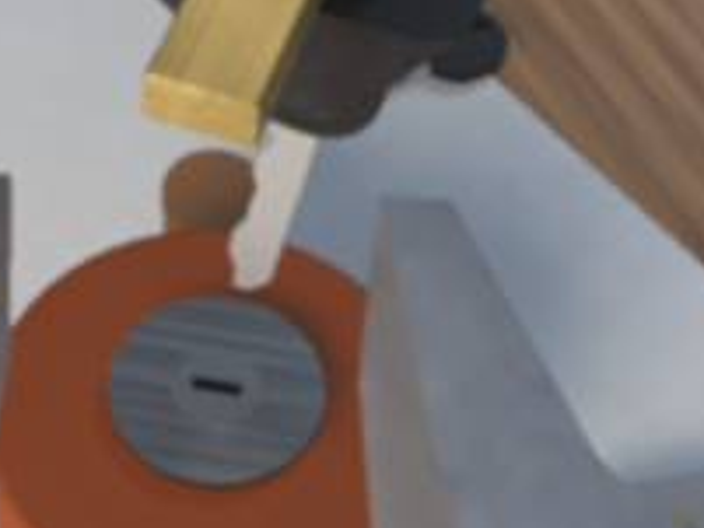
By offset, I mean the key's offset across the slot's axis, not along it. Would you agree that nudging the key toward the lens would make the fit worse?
No
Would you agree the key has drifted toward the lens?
No
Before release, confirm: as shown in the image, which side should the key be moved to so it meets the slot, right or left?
Left
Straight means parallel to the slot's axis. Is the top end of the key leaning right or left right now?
Right
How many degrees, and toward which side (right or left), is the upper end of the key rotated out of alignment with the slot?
9° to the right
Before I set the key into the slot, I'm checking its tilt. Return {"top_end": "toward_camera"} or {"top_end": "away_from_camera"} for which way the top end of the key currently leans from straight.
{"top_end": "away_from_camera"}
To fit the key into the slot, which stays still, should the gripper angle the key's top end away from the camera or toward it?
Angle the top end 9 degrees toward the camera.
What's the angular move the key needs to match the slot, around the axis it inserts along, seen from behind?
10 degrees counterclockwise
